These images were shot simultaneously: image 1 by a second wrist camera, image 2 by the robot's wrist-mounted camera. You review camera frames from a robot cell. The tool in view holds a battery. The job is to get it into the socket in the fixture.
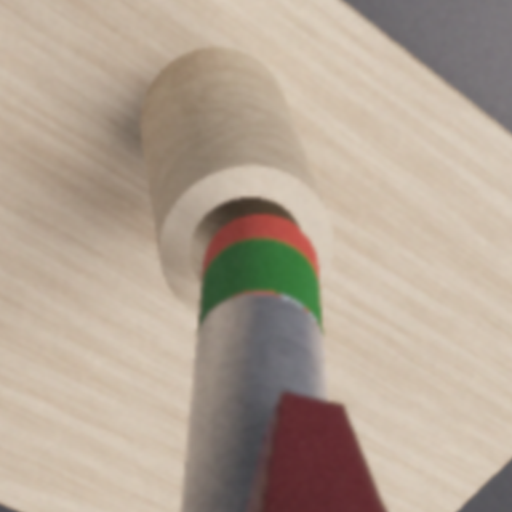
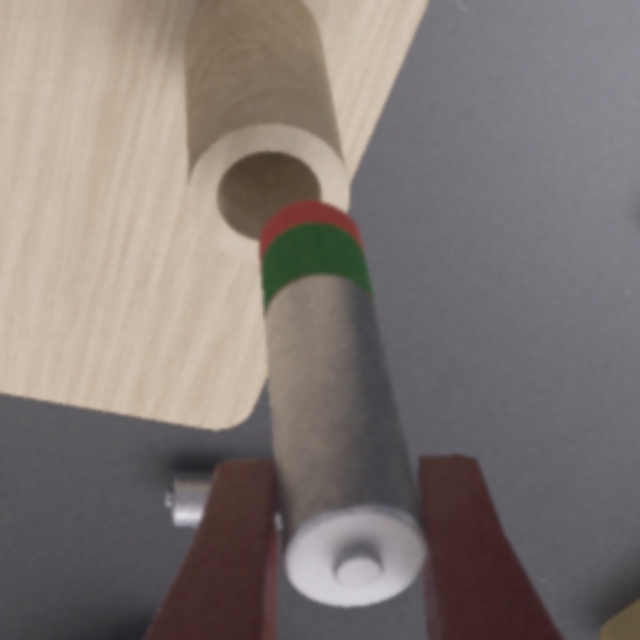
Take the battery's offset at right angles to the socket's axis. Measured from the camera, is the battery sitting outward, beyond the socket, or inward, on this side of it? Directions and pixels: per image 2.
Inward

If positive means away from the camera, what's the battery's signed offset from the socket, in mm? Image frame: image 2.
-0.7 mm

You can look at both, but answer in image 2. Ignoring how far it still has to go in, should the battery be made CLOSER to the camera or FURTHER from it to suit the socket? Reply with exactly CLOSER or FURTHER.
FURTHER

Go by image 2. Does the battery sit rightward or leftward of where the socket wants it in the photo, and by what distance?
Rightward, 3.6 mm

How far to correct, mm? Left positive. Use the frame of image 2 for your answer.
3.6 mm

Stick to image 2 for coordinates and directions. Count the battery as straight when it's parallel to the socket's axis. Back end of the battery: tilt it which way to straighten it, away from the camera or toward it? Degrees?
Away from the camera, 8.2°

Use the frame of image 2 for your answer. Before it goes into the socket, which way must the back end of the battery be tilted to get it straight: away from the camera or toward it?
The back end must be tilted 8.2° away from the camera.
